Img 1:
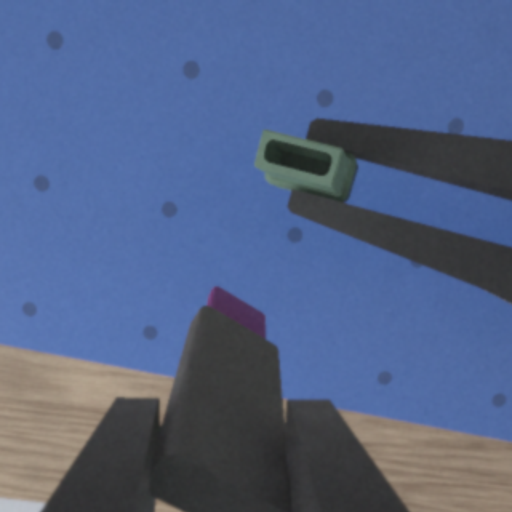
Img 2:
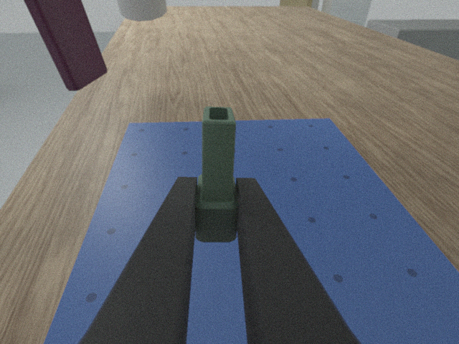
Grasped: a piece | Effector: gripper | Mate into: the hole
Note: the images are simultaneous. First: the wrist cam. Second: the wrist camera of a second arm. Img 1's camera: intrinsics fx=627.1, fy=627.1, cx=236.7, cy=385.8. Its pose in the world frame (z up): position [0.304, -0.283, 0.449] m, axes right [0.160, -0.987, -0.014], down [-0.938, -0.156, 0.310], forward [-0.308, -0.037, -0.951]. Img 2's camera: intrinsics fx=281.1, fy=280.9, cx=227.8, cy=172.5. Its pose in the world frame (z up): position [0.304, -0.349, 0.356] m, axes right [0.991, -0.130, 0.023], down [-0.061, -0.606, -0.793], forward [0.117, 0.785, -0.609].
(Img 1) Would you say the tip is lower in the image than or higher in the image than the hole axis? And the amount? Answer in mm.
26.3 mm lower
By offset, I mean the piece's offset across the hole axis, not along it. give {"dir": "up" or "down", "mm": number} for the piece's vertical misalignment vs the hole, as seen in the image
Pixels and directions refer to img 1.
{"dir": "down", "mm": 26.3}
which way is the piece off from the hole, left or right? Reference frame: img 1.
left
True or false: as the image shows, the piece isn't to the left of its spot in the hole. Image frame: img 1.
False
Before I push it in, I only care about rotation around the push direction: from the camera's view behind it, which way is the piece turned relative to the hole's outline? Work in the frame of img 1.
Clockwise
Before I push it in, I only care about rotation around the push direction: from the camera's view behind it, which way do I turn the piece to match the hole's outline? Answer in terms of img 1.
Counterclockwise
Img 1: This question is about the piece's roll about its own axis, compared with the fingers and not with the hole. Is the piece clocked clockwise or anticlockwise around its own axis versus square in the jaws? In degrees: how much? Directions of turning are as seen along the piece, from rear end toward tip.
30° clockwise
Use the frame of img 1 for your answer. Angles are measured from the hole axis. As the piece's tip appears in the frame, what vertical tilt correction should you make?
Tip tilted down
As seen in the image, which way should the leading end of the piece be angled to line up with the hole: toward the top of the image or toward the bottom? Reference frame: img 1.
bottom
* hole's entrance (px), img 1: (297, 157)
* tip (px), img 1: (237, 305)
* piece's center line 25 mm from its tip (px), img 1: (232, 358)
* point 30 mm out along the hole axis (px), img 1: (267, 130)
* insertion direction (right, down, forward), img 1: [0.23, -0.22, 0.95]
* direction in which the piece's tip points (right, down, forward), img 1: [0.03, -0.43, 0.90]
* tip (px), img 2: (89, 80)
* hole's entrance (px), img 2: (218, 113)
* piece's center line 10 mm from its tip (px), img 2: (67, 30)
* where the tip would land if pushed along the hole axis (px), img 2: (93, 106)
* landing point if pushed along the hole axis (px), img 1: (243, 302)
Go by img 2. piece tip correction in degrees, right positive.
-12
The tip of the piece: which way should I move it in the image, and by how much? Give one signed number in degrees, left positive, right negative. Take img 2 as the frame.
12°
